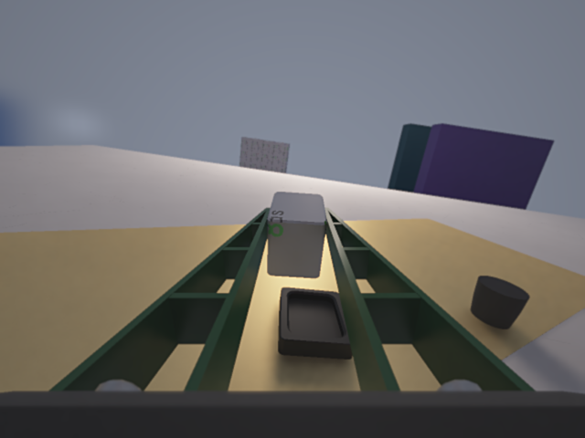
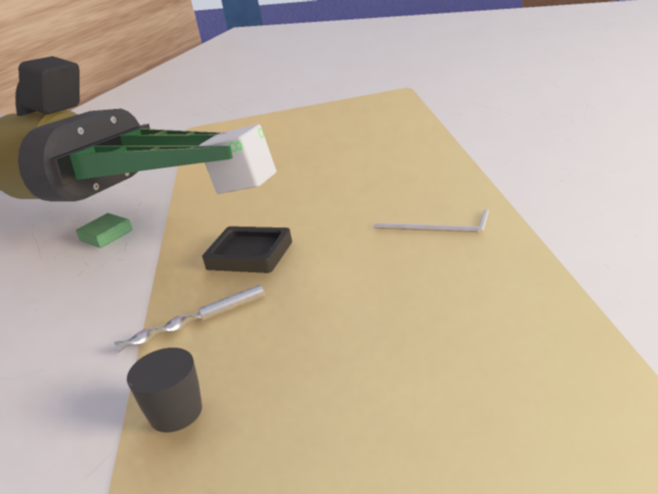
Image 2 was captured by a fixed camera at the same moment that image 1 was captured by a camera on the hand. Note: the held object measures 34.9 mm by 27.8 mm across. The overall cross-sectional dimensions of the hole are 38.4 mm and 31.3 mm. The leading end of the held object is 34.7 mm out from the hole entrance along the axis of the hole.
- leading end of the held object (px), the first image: [294, 257]
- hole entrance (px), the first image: [314, 311]
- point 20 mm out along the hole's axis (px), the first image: [319, 283]
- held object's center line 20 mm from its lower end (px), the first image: [296, 227]
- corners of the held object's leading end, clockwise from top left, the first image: [274, 240], [315, 243], [318, 279], [268, 275]
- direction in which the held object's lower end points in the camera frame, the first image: [-0.07, 0.88, 0.46]
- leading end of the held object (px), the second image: [246, 183]
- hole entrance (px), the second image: [246, 241]
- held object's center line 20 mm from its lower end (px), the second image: [236, 154]
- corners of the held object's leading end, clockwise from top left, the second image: [216, 194], [236, 180], [276, 172], [258, 186]
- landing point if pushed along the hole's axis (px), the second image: [257, 229]
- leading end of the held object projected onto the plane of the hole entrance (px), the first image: [286, 308]
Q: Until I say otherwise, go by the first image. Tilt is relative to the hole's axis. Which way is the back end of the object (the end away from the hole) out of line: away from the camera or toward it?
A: Toward it
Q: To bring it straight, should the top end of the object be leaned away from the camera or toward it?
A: Lean it 12 degrees away from the camera.
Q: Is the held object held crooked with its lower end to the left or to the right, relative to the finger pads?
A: left
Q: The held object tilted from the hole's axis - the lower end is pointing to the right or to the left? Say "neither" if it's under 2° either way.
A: right
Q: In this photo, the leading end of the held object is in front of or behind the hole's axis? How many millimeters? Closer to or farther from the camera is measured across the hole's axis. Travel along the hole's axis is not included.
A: 2.4 mm in front
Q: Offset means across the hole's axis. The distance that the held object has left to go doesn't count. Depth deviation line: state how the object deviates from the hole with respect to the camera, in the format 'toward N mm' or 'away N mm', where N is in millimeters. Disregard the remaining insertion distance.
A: toward 2.4 mm
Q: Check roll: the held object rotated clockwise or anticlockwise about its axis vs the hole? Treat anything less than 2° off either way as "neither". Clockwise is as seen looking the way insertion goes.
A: clockwise
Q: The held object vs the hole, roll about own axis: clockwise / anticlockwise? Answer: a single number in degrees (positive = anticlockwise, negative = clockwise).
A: -3
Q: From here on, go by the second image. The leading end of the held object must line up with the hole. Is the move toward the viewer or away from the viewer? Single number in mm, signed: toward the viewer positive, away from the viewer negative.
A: 14.6
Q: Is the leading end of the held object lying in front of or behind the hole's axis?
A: behind
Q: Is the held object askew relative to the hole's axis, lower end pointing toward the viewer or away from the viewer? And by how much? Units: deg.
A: 10° toward
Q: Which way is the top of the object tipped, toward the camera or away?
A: away
